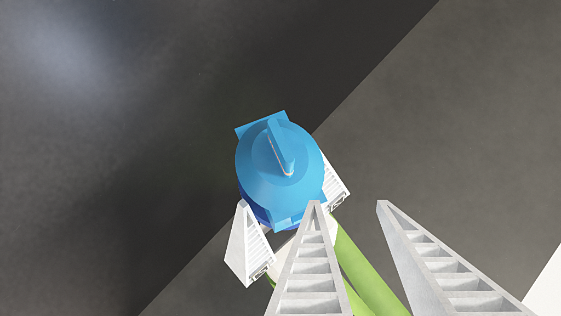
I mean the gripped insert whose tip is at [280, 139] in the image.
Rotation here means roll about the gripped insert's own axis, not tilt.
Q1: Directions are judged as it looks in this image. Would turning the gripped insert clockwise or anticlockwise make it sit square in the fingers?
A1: Anticlockwise
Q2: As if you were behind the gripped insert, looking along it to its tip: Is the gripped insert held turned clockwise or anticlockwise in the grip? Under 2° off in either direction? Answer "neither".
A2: Anticlockwise
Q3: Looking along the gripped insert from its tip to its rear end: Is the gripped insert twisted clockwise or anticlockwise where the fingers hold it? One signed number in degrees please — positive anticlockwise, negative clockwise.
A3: -18
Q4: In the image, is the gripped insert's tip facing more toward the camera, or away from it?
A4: Toward
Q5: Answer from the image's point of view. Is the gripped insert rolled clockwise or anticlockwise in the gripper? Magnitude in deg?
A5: Clockwise, 18°
